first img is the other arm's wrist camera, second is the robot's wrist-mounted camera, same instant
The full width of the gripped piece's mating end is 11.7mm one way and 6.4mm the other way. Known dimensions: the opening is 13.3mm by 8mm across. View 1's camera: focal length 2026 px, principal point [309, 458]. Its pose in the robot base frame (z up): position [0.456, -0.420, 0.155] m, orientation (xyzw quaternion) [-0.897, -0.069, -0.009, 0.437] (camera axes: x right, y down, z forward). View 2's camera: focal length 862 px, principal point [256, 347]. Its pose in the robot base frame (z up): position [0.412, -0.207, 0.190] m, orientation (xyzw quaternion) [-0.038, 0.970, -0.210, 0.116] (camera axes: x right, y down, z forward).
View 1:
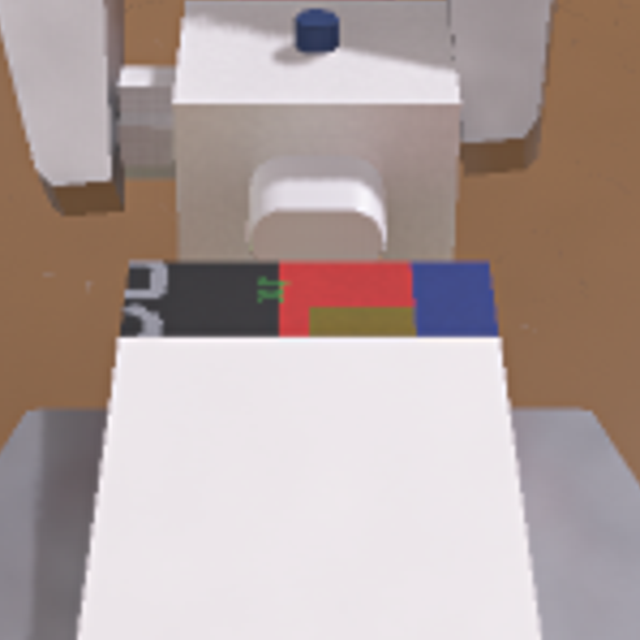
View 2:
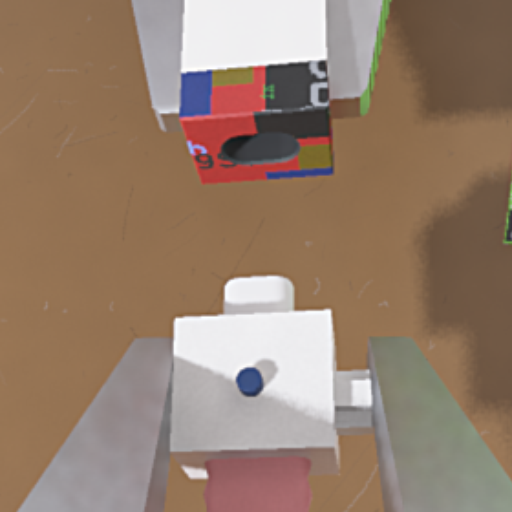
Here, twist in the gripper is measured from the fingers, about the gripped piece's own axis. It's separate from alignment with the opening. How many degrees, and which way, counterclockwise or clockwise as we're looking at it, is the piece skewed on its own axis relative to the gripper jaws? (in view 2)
6.6 degrees counterclockwise

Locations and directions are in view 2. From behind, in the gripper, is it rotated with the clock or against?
against

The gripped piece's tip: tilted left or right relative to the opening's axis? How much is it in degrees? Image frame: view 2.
right, 0.1°

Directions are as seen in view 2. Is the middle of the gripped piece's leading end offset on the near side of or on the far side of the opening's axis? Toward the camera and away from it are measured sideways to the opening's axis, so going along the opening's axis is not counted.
far side

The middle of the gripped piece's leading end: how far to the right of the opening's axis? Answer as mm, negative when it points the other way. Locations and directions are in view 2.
-0.2
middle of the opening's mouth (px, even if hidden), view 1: [309, 376]
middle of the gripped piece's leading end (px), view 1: [316, 241]
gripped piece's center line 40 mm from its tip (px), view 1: [316, 39]
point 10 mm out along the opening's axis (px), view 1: [309, 303]
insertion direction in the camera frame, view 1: [0.00, 0.59, -0.81]
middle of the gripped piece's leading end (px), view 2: [258, 285]
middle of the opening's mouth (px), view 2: [260, 149]
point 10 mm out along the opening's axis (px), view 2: [260, 197]
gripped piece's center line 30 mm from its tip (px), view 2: [258, 457]
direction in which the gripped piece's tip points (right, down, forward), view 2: [0.01, -0.92, 0.39]
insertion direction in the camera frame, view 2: [0.00, -0.92, 0.39]
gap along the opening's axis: 25.3 mm
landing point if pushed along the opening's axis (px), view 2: [259, 161]
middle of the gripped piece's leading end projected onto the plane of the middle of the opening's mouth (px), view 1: [317, 415]
